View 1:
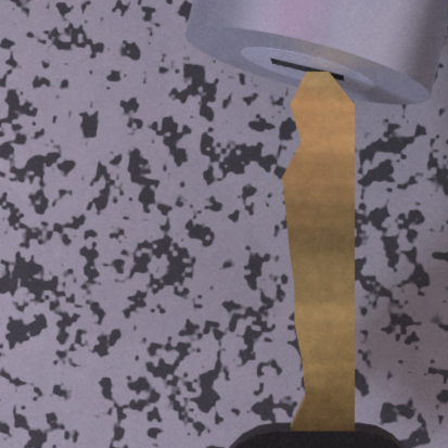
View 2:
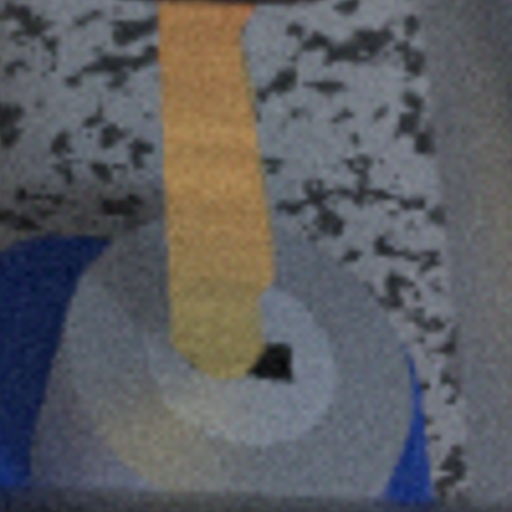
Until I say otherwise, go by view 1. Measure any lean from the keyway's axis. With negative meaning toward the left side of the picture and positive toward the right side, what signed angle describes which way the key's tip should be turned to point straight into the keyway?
+13.8°

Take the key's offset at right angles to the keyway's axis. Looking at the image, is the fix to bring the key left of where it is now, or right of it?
The fix is to bring it left.

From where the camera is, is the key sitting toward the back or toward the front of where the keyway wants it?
front

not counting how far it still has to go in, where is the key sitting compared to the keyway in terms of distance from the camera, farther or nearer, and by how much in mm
nearer, 1.0 mm
